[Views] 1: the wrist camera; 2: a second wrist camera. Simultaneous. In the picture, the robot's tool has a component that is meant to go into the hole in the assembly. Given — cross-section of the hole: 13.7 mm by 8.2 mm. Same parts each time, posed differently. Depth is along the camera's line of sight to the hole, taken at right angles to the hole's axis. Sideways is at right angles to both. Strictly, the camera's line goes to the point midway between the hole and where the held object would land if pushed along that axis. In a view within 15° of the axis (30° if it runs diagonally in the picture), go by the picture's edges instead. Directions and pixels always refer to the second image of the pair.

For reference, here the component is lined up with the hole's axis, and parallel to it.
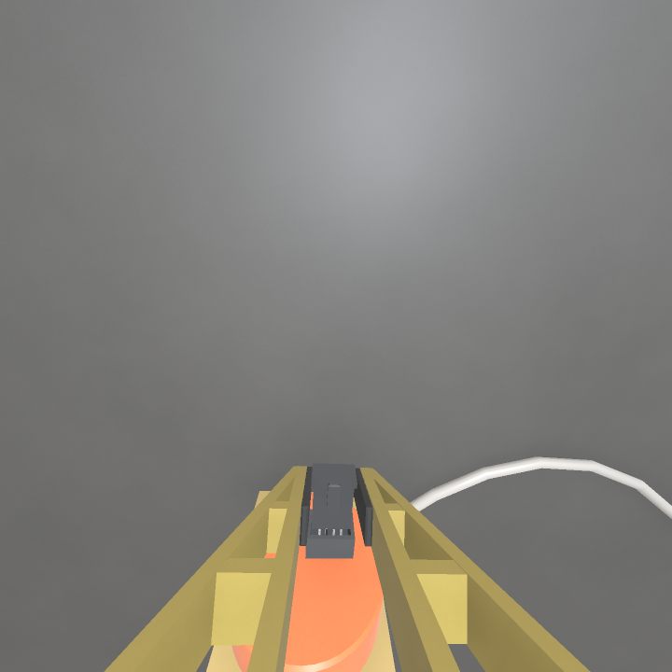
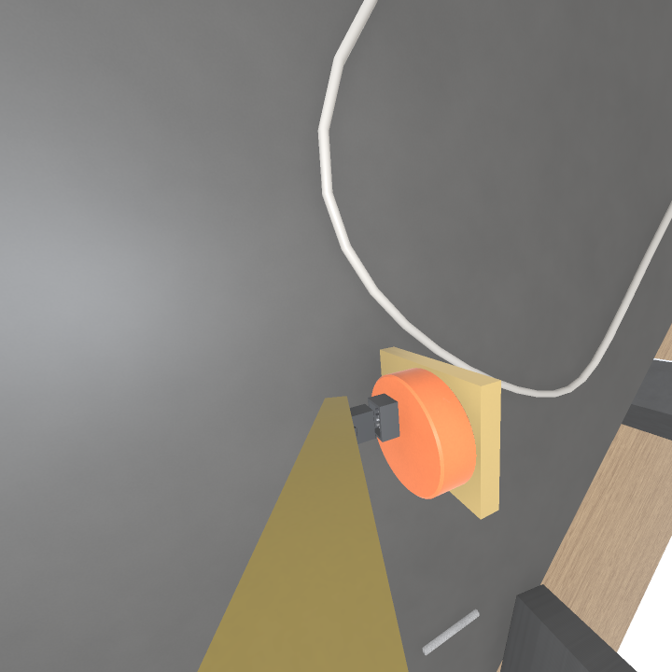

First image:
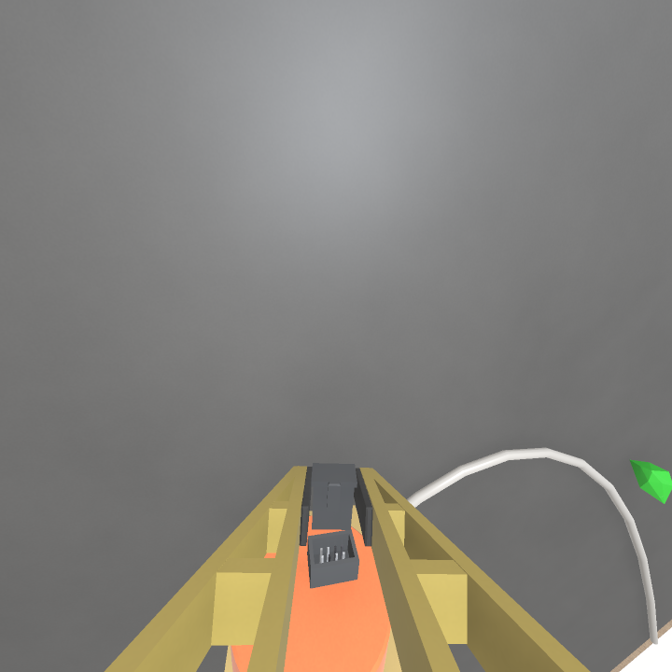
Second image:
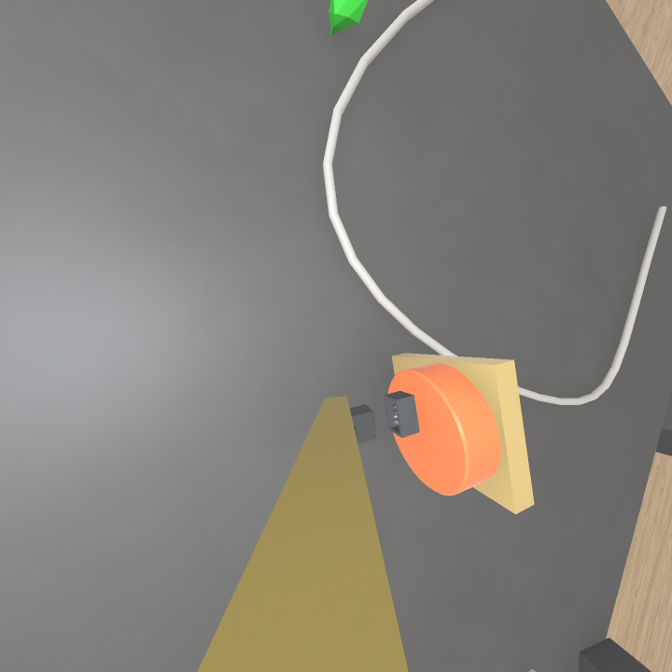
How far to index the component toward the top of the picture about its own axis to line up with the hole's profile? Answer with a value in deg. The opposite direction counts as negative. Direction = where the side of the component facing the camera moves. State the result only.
10
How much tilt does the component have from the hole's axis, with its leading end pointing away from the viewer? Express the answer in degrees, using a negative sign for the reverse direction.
-1
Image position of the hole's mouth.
(392, 415)

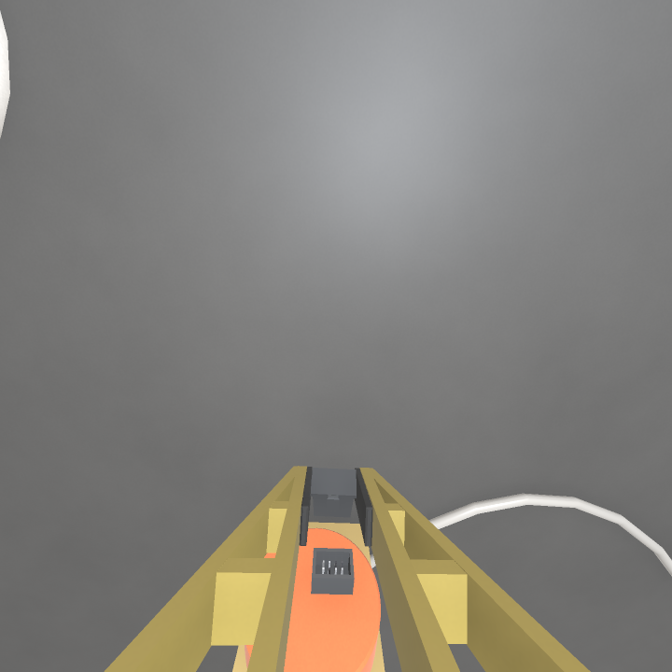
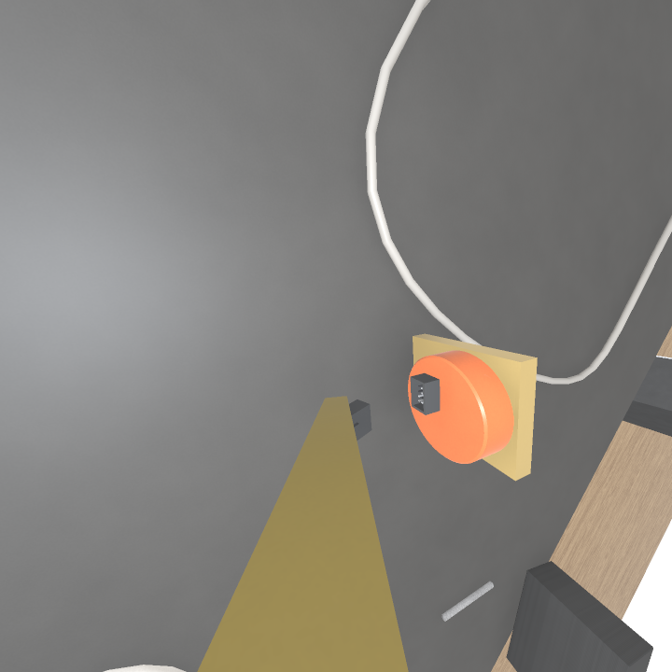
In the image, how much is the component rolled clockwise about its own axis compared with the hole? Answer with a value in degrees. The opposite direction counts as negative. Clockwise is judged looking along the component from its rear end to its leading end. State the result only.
2
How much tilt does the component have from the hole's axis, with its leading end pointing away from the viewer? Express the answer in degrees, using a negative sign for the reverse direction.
18
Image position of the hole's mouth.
(417, 395)
